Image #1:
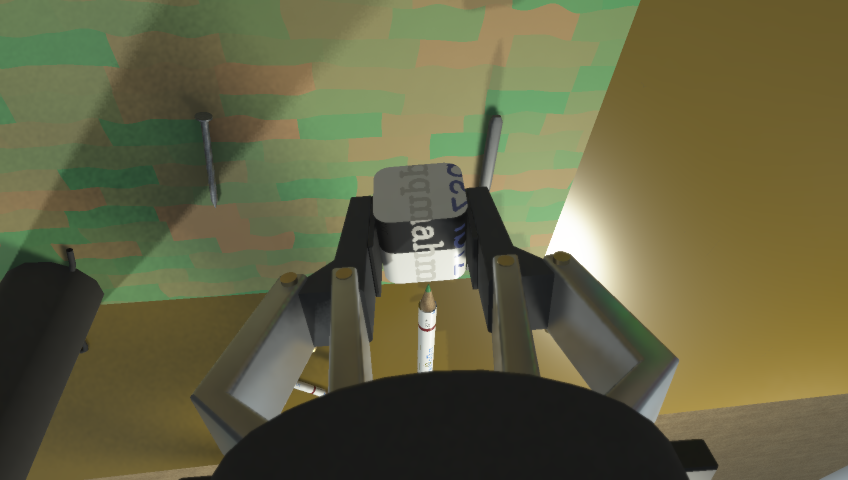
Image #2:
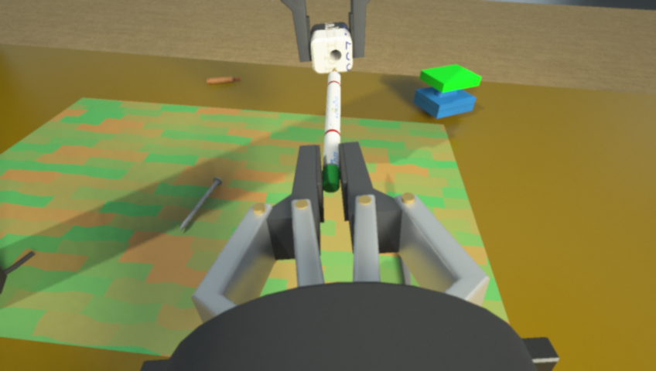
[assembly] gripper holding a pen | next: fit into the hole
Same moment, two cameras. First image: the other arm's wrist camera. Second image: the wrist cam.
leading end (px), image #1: (428, 284)
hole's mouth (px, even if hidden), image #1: (430, 256)
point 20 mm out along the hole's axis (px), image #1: (432, 287)
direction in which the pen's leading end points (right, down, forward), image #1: [0.01, -0.67, -0.74]
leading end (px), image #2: (334, 67)
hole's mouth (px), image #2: (335, 55)
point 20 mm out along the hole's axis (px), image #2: (337, 67)
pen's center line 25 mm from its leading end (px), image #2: (334, 84)
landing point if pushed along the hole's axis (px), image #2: (333, 56)
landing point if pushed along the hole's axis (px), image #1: (426, 255)

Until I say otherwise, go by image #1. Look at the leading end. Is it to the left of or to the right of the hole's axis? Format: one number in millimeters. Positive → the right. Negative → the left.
-1.7

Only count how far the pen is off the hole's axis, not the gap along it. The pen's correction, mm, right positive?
1.7 mm

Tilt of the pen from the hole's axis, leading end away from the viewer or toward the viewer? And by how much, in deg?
0.0°

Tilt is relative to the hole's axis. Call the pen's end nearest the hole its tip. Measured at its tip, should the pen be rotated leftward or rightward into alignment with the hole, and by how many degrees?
Leftward, 3.8°

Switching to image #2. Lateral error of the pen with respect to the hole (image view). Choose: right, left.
Left
